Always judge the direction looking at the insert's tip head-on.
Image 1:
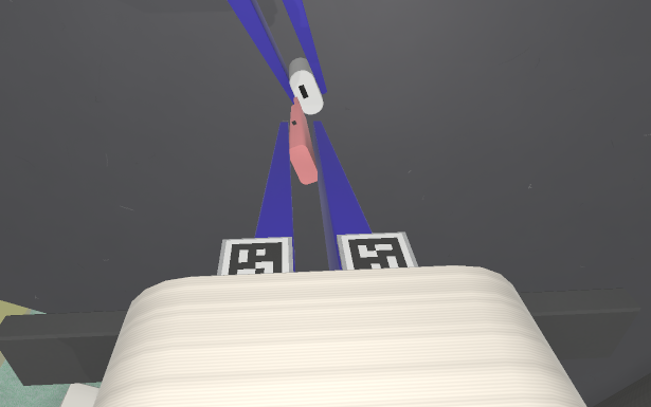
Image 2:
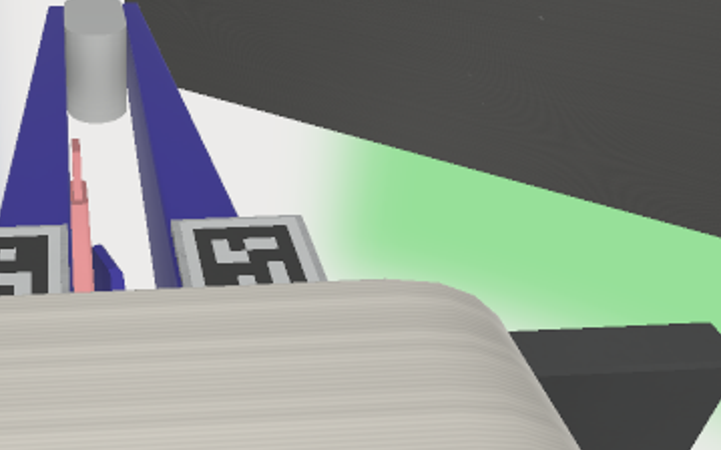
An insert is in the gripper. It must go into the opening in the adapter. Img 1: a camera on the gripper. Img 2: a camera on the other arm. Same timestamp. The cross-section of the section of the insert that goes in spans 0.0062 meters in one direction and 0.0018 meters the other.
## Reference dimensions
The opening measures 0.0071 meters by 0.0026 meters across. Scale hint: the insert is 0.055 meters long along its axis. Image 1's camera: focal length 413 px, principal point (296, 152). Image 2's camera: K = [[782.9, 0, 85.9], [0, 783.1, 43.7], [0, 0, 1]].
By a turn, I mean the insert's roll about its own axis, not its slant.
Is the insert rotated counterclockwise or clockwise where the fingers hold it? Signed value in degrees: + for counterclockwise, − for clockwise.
-20
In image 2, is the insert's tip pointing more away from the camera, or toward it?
Toward
